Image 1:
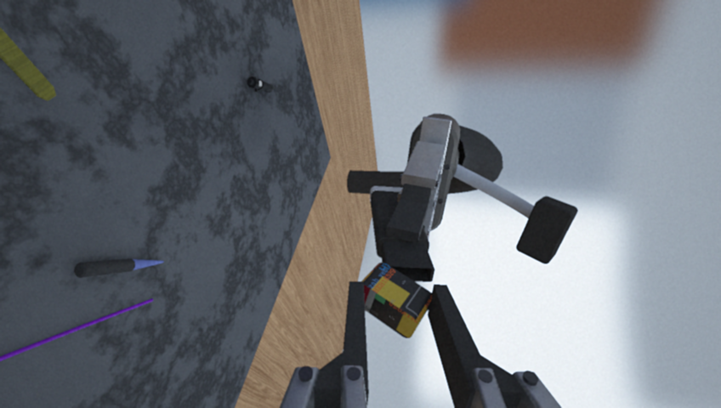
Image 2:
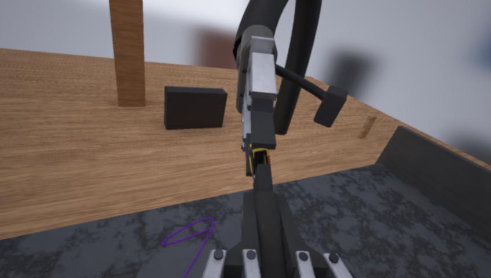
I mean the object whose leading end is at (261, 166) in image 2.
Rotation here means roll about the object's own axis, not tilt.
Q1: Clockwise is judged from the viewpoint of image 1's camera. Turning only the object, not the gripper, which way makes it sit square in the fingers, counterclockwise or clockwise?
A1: Counterclockwise
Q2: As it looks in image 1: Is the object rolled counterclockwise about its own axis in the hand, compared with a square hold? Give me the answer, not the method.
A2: No
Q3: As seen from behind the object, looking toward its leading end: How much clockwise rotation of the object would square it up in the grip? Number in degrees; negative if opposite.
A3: -10
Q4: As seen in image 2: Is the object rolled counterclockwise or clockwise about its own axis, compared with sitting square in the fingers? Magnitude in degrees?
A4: Counterclockwise, 10°
